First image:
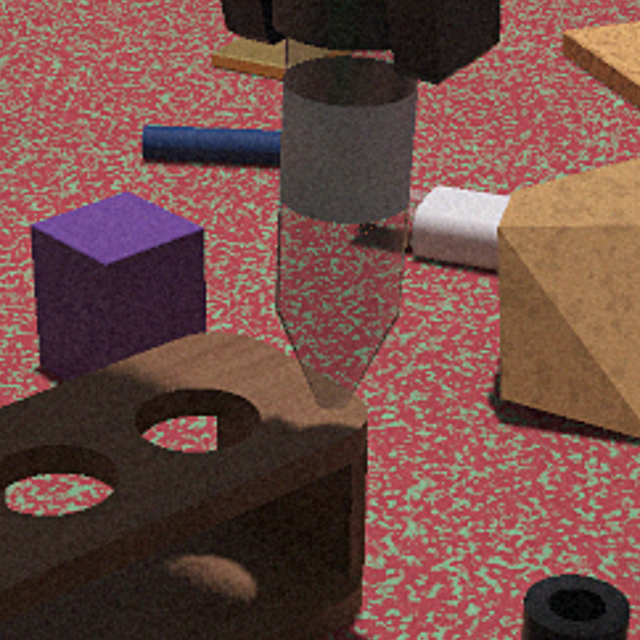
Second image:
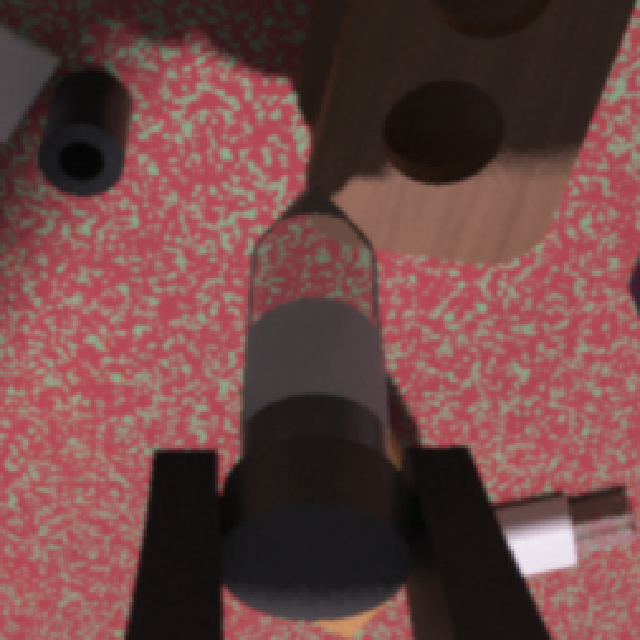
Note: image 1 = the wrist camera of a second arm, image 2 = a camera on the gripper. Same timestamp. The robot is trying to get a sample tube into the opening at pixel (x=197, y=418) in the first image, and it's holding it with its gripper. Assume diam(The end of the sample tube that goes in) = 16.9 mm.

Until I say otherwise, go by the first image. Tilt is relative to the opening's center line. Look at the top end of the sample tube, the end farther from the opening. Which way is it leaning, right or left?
Right
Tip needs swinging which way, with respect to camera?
Toward the camera.
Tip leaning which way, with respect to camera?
Away from the camera.
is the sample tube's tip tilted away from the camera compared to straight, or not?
yes
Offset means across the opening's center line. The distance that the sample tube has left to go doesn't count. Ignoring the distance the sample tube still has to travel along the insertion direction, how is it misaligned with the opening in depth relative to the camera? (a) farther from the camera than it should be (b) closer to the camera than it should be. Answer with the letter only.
b
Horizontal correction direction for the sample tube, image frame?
left
